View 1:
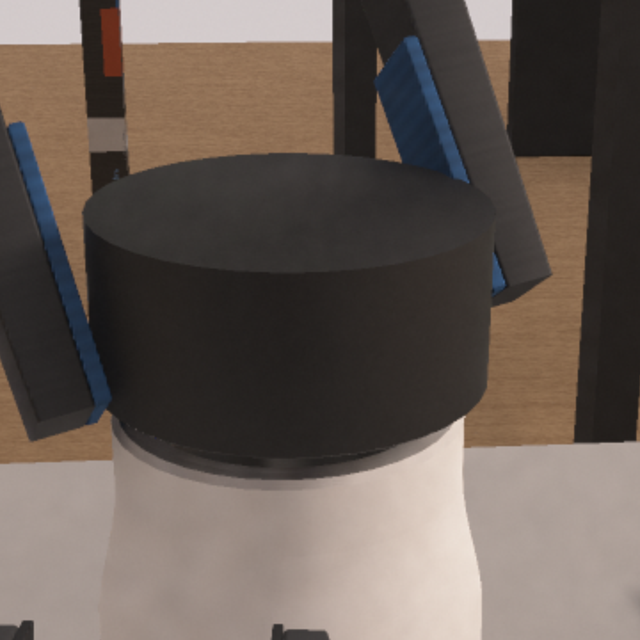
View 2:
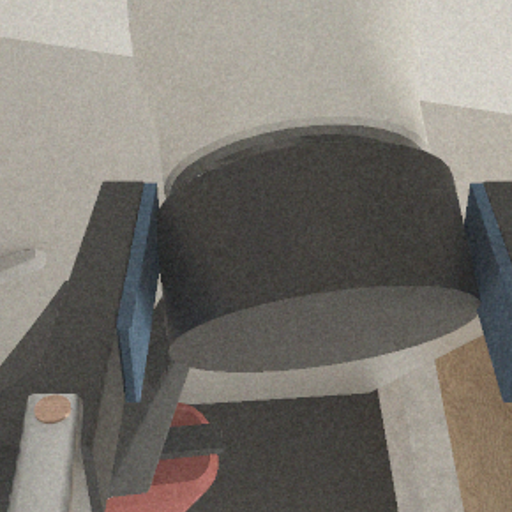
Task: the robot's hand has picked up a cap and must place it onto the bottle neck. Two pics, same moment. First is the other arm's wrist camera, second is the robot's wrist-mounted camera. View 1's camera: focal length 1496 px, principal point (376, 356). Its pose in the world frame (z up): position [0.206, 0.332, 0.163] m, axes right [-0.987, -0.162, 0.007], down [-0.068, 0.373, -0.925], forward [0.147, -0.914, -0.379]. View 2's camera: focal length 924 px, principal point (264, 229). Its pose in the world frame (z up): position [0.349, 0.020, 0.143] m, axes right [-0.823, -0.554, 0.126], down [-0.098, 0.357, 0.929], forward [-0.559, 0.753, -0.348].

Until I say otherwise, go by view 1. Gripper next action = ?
It's lined up and straight, so push it straight on.
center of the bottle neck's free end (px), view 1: (288, 403)
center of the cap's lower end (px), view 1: (291, 372)
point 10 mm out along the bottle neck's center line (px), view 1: (287, 337)
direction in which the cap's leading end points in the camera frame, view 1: [-0.02, 0.92, 0.38]
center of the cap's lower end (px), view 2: (304, 207)
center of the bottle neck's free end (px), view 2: (297, 184)
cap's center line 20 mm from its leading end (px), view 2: (320, 311)
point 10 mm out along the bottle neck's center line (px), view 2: (305, 234)
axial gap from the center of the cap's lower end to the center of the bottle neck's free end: 4.6 mm
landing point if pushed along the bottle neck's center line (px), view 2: (300, 184)
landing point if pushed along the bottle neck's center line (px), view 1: (292, 402)
